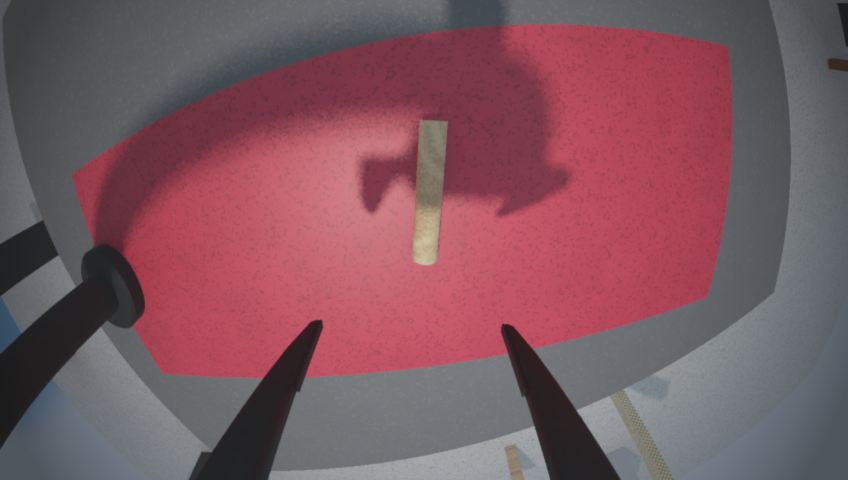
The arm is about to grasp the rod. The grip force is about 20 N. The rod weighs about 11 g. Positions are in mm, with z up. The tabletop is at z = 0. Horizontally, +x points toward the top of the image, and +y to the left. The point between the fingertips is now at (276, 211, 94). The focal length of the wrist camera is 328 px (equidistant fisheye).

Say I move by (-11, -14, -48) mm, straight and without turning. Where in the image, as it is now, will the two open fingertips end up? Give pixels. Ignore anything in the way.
(371, 287) and (505, 289)

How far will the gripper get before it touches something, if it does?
All the way

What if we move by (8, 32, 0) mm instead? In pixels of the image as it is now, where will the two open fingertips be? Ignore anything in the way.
(252, 304) and (425, 313)

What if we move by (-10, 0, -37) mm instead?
(342, 296) and (484, 300)

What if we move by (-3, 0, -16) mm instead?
(332, 308) and (493, 311)
